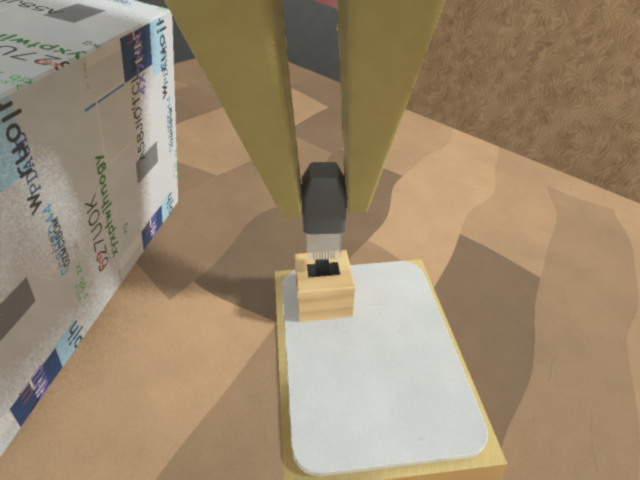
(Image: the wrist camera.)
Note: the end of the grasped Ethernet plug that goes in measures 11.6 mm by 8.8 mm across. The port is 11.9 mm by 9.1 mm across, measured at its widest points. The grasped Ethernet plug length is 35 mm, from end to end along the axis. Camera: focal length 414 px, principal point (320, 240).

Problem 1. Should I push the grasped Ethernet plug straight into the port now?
Not yet. Twist the grasped Ethernet plug 4 degrees anticlockwise, as seen from its tail end. Then slide it straight in.
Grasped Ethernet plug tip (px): (323, 253)
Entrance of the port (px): (323, 269)
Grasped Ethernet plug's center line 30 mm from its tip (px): (323, 182)
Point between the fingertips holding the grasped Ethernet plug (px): (324, 202)
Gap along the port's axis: 8 mm
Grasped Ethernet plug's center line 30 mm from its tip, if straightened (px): (323, 182)
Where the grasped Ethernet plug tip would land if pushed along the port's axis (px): (323, 269)
